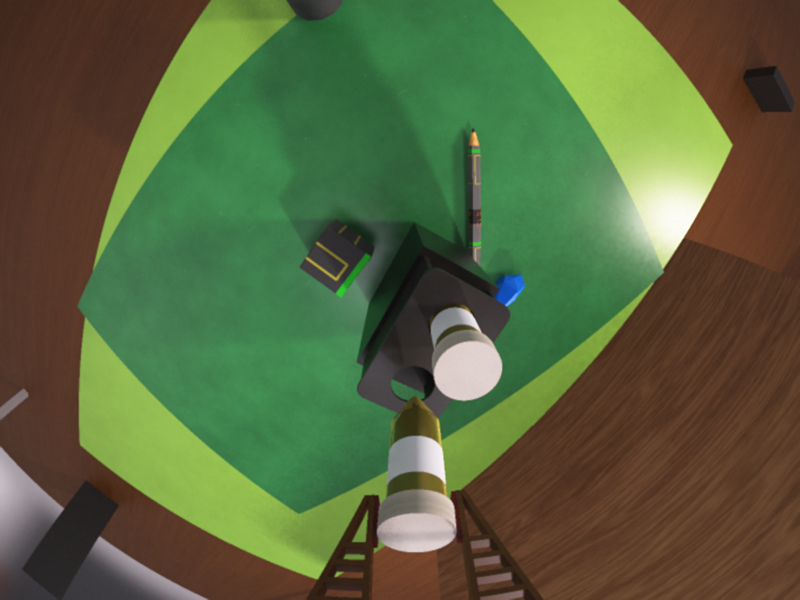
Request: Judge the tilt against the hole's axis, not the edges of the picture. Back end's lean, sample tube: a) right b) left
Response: b
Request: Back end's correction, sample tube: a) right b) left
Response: a
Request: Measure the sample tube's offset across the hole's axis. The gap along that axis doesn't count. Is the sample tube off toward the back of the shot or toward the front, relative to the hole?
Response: Toward the back
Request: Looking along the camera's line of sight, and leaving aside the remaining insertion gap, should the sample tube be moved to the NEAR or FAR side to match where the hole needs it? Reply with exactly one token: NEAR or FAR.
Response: NEAR
